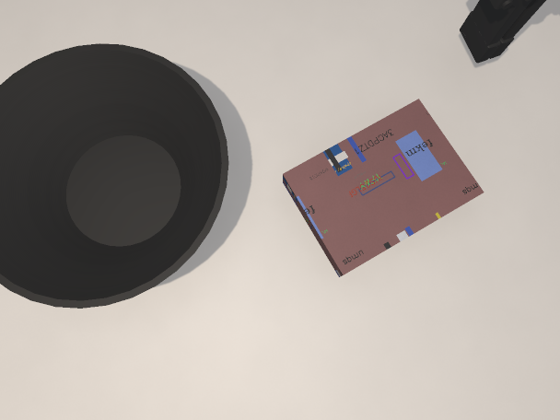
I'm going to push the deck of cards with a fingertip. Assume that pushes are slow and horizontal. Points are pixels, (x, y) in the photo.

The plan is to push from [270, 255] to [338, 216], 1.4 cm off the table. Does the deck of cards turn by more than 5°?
No
